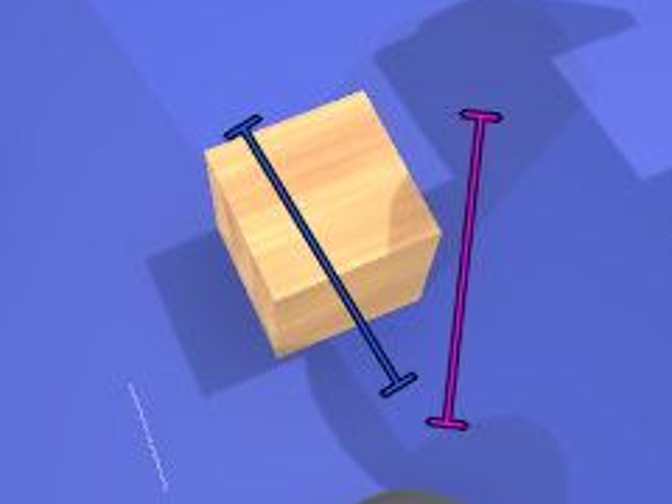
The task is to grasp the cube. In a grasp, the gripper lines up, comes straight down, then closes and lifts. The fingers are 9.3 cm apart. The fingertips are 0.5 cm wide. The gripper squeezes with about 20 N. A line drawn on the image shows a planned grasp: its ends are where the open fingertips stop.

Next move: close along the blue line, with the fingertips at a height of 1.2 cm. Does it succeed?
Yes
